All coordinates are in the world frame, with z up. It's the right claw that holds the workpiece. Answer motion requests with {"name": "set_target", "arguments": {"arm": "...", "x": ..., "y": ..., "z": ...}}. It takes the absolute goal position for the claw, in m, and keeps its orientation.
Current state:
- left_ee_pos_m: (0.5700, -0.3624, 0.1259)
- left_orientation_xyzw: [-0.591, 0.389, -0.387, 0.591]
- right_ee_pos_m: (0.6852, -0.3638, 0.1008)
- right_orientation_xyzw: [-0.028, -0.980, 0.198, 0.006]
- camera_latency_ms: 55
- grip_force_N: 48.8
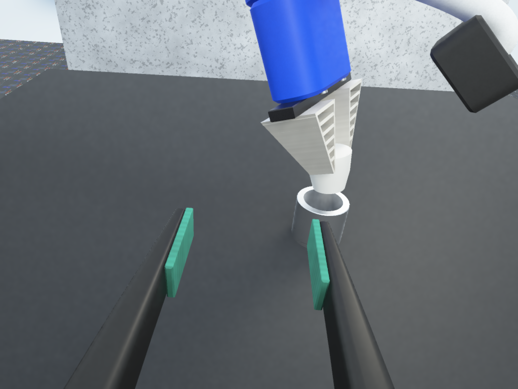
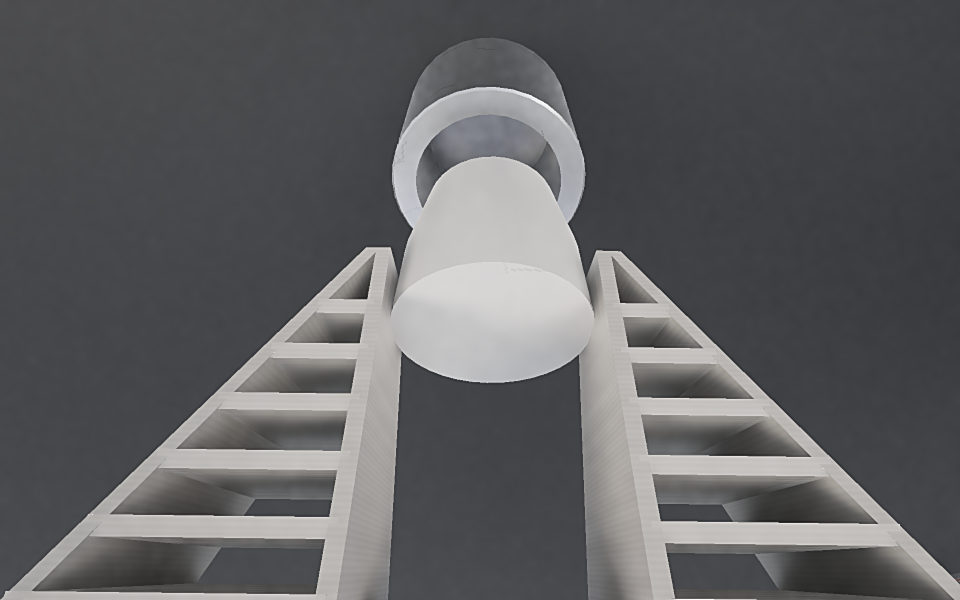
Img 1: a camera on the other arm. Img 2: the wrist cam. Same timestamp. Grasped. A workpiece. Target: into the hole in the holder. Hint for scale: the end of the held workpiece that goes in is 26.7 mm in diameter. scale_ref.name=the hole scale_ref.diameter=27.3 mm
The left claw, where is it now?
(0.5700, -0.3624, 0.1259)
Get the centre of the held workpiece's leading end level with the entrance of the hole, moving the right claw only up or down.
{"name": "set_target", "arguments": {"arm": "right", "x": 0.6852, "y": -0.3638, "z": 0.0894}}
